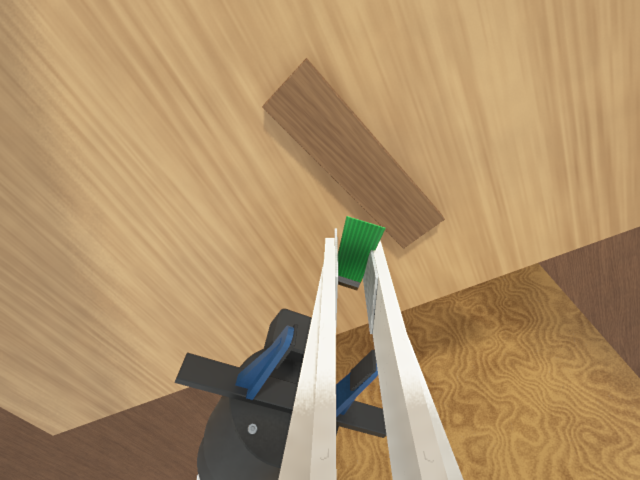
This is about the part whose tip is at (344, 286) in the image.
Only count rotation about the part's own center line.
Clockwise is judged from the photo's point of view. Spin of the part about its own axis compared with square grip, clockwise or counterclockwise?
clockwise
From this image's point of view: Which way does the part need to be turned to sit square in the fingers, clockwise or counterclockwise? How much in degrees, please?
counterclockwise, 16.3°
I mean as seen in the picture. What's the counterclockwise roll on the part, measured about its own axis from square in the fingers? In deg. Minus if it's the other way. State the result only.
-16.3
